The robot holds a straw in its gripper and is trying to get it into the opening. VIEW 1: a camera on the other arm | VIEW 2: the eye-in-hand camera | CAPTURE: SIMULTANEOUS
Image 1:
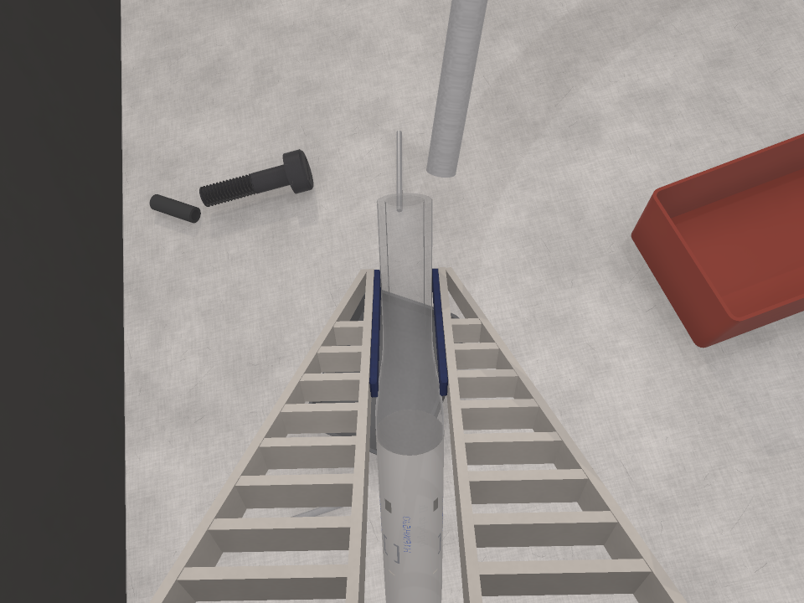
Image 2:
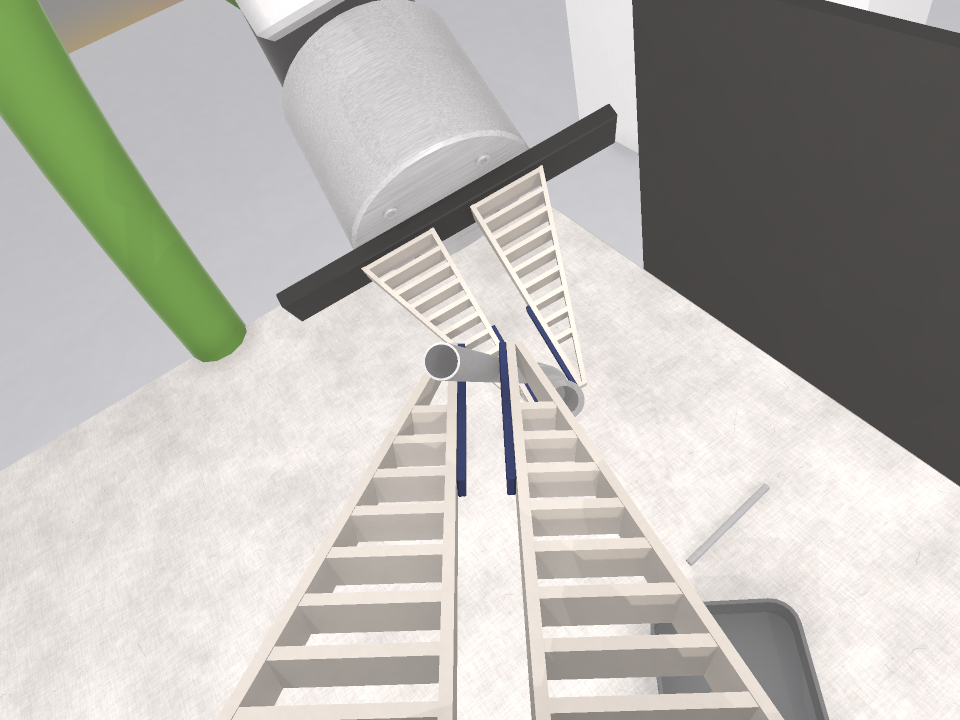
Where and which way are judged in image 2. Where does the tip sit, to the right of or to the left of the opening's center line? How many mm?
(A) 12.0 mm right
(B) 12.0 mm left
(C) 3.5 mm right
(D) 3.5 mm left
B
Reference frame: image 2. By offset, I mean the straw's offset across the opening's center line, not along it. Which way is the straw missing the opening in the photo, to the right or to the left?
It's missing it to the left.
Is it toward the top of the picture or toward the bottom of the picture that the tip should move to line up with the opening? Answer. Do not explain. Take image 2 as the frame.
down
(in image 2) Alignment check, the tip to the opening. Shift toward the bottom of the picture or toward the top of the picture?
down
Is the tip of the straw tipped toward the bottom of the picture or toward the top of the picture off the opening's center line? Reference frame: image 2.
down
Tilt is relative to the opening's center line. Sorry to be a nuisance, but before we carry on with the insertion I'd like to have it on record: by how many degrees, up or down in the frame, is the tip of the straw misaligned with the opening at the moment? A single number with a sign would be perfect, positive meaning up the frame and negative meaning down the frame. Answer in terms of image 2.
-3°
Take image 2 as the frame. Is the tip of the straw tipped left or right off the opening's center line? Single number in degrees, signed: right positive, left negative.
11
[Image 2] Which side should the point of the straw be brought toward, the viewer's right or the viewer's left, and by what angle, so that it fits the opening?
The viewer's left, 11°
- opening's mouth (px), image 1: [404, 200]
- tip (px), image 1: [441, 171]
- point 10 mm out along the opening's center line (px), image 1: [403, 151]
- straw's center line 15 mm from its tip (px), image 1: [455, 83]
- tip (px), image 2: [524, 373]
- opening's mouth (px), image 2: [564, 400]
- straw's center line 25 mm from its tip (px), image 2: [510, 371]
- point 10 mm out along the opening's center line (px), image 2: [569, 403]
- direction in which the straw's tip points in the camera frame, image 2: [0.20, 0.04, 0.98]
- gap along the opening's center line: 8.8 mm
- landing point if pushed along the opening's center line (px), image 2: [522, 372]
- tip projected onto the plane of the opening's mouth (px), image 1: [440, 219]
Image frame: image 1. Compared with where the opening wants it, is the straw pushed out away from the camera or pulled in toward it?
Pulled in
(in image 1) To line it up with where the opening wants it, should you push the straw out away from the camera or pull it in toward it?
Push out
